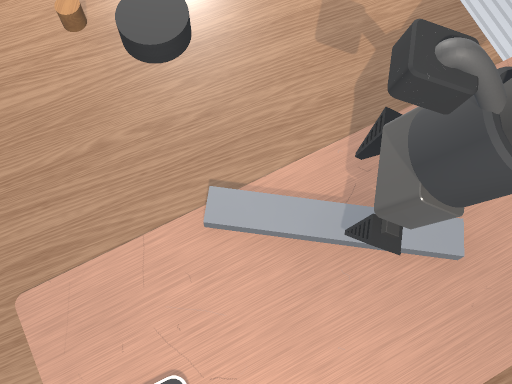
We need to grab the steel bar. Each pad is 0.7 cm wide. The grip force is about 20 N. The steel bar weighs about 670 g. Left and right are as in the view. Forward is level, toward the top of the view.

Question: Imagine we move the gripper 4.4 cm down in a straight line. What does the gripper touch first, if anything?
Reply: The steel bar
